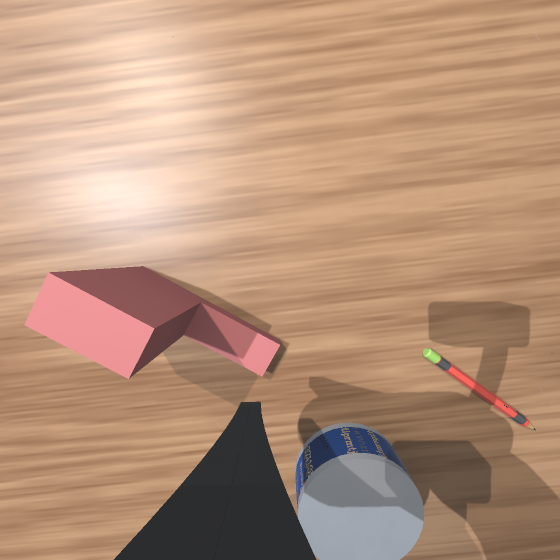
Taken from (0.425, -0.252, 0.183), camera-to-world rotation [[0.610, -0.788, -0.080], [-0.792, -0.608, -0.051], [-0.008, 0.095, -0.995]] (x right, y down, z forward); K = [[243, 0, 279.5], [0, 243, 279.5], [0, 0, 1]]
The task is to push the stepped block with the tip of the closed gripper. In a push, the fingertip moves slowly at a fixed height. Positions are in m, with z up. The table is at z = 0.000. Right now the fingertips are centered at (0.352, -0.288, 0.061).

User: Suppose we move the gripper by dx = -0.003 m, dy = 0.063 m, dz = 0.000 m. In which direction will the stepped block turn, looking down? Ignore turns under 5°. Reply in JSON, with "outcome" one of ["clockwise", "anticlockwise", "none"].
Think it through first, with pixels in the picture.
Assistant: The push goes from (251, 406) to (150, 340).
In the picture, it goes mostly left.
The center of mass is at (154, 314). Projected to the push's height, it's at (126, 326).
The push's line passes through the center of mass.
Pushing left, through the center of mass, slides it with almost no turn.
Answer: {"outcome": "none"}

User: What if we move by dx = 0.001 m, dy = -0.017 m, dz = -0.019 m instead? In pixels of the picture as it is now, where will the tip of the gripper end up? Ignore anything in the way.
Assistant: (279, 402)

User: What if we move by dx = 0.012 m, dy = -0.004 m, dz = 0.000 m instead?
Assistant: (269, 394)
